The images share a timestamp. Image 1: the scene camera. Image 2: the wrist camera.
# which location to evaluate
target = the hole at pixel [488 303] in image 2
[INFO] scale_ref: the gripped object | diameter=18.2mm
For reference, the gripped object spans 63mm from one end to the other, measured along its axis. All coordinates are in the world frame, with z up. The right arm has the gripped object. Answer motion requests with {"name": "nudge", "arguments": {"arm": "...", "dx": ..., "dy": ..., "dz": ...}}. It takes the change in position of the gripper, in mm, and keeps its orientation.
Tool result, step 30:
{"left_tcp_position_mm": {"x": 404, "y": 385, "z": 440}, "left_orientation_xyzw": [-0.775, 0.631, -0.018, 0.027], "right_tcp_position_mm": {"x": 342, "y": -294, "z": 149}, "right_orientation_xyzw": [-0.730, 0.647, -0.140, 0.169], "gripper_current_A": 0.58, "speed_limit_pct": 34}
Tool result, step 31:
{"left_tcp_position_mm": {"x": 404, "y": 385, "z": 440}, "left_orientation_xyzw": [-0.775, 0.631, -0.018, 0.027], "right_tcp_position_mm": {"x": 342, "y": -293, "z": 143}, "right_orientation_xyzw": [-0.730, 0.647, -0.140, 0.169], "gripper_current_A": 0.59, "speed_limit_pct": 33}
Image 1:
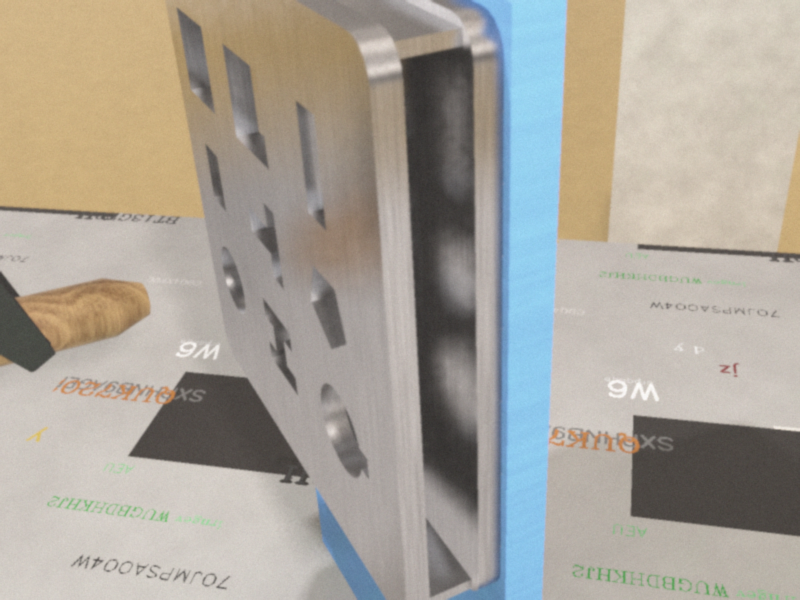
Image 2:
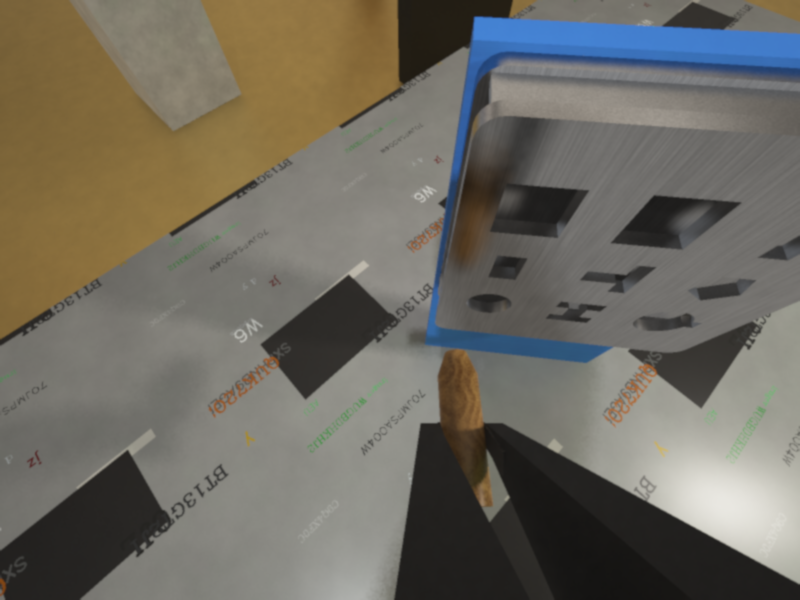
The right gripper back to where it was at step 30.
{"name": "nudge", "arguments": {"arm": "right", "dx": 0, "dy": -1, "dz": 6}}
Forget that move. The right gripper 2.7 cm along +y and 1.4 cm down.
{"name": "nudge", "arguments": {"arm": "right", "dx": 0, "dy": 27, "dz": -14}}
